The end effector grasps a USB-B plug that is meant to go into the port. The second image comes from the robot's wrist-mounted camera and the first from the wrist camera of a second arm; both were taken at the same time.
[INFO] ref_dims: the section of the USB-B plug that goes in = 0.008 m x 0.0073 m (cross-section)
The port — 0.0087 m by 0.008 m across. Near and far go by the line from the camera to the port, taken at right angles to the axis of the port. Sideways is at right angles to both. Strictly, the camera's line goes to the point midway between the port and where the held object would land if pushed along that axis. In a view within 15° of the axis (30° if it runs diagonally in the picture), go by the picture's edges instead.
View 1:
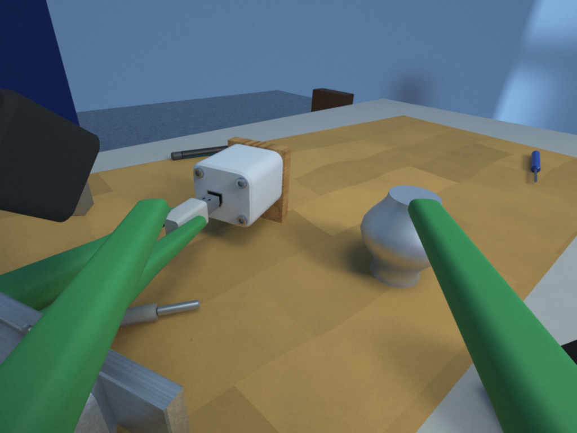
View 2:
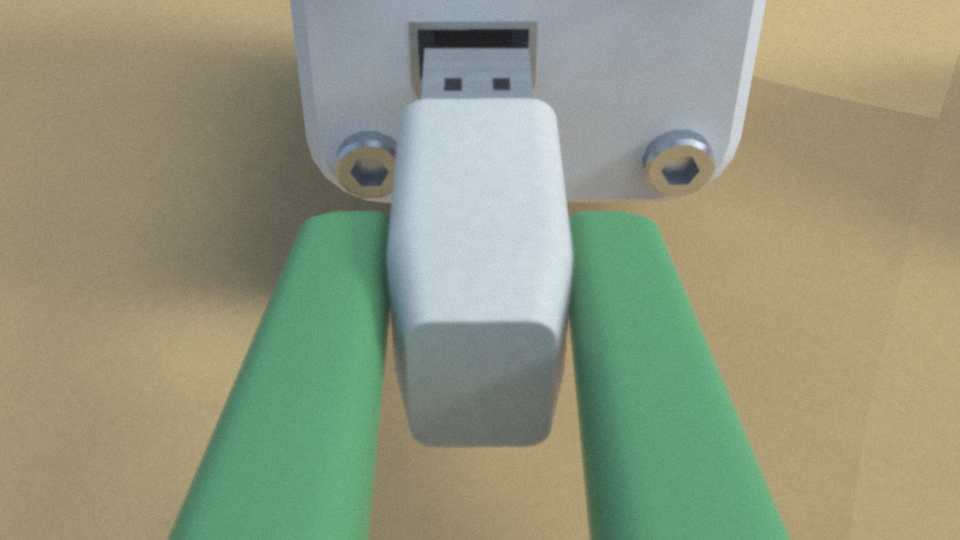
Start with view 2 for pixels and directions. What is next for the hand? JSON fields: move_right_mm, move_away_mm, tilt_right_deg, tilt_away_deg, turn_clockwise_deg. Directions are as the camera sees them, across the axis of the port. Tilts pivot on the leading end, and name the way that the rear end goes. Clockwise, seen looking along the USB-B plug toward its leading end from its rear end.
{"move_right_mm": -0.3, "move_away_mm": -0.2, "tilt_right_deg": 0, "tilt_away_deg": 0, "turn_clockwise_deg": 0}
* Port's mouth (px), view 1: [214, 199]
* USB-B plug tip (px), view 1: [213, 200]
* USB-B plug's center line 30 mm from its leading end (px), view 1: [175, 226]
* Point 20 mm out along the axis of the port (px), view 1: [191, 215]
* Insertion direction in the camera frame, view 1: [0.40, -0.44, 0.80]
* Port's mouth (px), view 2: [473, 74]
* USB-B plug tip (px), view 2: [476, 88]
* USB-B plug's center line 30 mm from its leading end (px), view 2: [480, 353]
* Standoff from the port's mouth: 1.8 mm
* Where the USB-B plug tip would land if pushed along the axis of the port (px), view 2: [476, 77]
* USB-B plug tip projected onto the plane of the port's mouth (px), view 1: [215, 199]
